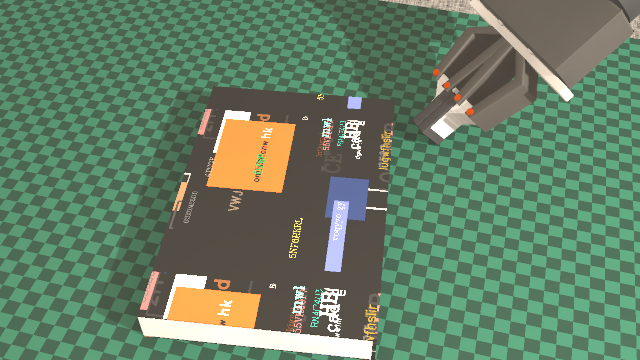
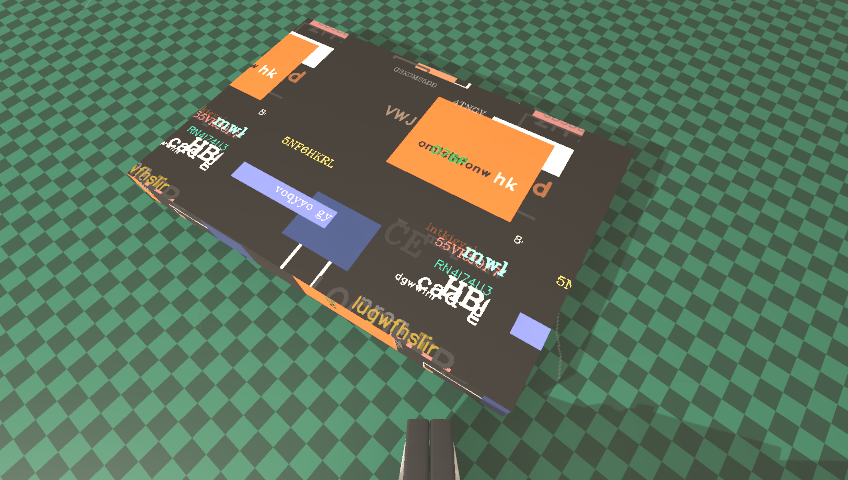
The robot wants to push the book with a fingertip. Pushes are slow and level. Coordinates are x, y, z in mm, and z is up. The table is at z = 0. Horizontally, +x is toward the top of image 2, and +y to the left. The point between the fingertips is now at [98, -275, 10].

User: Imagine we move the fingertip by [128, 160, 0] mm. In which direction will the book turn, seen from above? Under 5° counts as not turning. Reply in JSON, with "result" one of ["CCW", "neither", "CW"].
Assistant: {"result": "neither"}
